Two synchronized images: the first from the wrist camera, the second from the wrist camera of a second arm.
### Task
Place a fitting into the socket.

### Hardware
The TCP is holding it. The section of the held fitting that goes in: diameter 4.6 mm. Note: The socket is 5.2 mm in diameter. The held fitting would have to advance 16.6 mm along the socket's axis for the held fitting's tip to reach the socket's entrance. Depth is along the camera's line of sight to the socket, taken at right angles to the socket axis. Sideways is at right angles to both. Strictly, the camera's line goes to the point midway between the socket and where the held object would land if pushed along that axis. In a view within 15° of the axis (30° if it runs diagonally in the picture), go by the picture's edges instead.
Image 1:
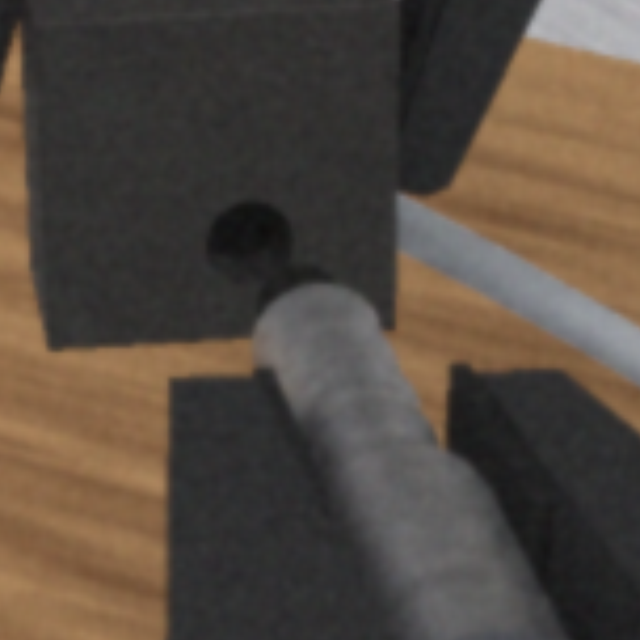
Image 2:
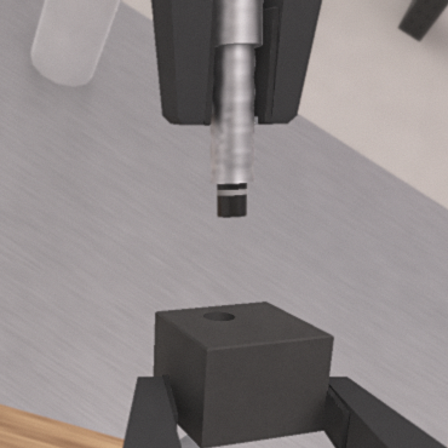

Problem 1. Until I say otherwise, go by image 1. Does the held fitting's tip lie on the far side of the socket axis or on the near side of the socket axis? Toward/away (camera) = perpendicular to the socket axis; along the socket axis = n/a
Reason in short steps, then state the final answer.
Image 1: leading end at (297, 302), socket at (250, 243)
Image 2: leading end at (231, 216), socket at (219, 316)
Let g be the gap along the axis, d the offset away from image 1's camera, and s the offset to the right in image 1
s ≈ 0.9 mm
In image 1 it looks 3.9 mm out along the axis: 0.35 g + 0.94 d - 0.01 s = 3.9
In image 2 it looks 15.3 mm out along the axis: 0.96 g + 0.18 d - 0.22 s = 15.3
Solving: g = 16.5 mm, d = -2.0 mm
So: near side

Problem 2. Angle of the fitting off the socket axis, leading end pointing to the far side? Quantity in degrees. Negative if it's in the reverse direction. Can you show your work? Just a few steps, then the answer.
If it were straight, the fitting would be seen about 22° from end-on
It's seen about 27° from end-on
Its rear end leans 27 - 22 = 5° to the far side, so its leading end points to the near side
So: -5

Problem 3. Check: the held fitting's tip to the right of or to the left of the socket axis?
right
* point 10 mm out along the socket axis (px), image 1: (277, 300)
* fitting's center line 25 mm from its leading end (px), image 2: (232, 39)
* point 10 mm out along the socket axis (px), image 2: (222, 256)
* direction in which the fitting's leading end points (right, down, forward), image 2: [0.05, 0.96, 0.27]
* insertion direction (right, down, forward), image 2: [0.00, 0.94, 0.35]
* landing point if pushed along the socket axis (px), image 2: (225, 320)
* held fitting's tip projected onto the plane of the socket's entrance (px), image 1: (250, 207)
